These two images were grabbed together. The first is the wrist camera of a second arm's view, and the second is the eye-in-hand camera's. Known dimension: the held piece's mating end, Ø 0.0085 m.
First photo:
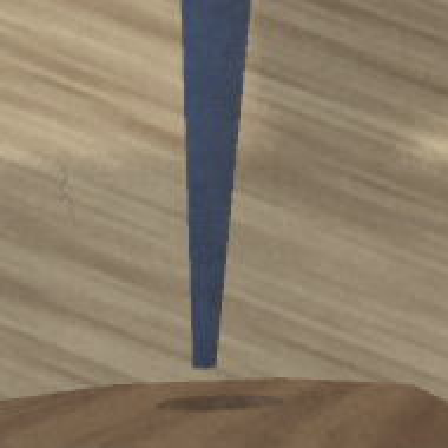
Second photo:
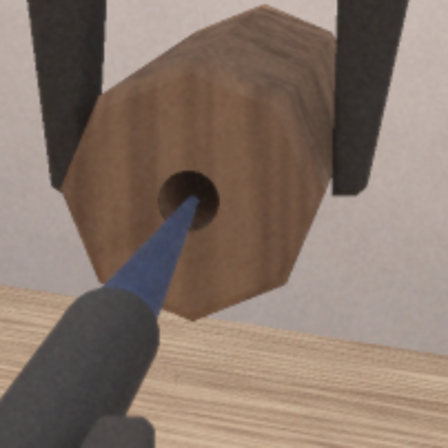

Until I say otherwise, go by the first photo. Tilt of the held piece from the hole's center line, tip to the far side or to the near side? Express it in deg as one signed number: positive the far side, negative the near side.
-0.8
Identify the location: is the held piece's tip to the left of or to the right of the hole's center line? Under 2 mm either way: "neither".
neither
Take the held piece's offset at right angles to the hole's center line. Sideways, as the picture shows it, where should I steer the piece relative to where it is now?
Further right
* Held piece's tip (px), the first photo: [204, 367]
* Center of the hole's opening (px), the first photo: [220, 402]
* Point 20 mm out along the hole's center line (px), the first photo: [237, 145]
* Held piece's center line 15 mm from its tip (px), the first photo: [210, 173]
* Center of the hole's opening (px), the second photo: [188, 201]
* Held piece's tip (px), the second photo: [192, 201]
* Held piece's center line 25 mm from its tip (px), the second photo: [159, 254]
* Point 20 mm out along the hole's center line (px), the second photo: [157, 241]
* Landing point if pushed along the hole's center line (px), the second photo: [196, 196]
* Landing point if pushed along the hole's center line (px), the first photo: [201, 403]
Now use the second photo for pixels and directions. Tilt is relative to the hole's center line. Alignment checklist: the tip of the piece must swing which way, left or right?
right
